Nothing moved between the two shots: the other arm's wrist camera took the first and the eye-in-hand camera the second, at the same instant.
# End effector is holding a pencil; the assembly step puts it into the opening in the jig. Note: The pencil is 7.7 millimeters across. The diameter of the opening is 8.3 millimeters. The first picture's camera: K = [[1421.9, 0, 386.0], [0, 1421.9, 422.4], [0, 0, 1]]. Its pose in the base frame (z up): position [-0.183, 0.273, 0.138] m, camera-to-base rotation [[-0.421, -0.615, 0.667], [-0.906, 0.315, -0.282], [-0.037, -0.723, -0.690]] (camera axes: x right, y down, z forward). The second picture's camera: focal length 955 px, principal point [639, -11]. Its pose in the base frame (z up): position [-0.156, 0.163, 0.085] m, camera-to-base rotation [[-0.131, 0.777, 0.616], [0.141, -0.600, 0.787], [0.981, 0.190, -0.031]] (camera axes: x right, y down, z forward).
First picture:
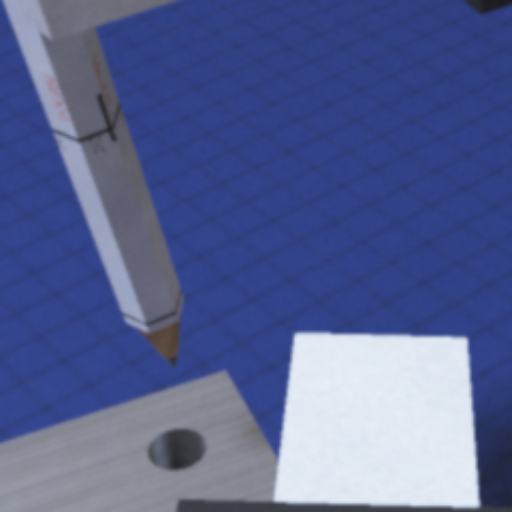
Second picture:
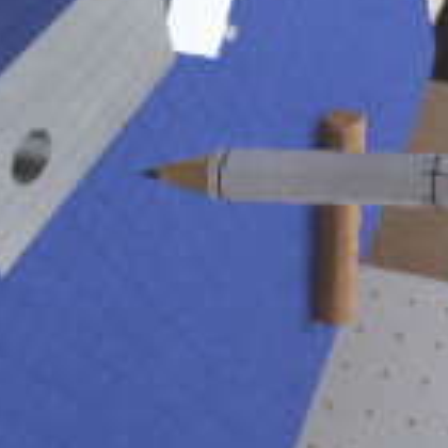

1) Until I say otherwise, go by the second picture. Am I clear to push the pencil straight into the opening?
No. Swing the pencil's back end 10 deg down in the image, pivoting on its leading end. Shift the pencil 1 mm down in the image and 3 mm away from the camera. Then guide it straight in.
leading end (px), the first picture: [174, 364]
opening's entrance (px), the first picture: [177, 449]
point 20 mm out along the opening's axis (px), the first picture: [156, 339]
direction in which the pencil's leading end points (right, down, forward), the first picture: [0.11, 0.61, 0.79]
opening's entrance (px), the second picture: [32, 157]
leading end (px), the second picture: [142, 172]
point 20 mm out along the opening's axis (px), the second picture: [166, 184]
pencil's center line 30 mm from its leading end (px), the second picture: [357, 178]
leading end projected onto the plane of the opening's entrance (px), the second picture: [21, 148]
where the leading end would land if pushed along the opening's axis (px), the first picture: [192, 460]
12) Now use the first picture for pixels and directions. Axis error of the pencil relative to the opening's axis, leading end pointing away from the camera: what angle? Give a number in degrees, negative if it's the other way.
8
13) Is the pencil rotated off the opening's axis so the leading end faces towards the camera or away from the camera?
away
